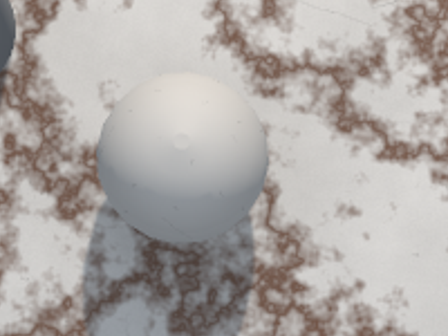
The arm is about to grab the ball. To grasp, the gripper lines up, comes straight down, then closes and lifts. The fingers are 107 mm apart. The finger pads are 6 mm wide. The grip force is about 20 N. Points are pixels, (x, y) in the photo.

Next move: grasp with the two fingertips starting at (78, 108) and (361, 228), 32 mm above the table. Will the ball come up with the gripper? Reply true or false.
true
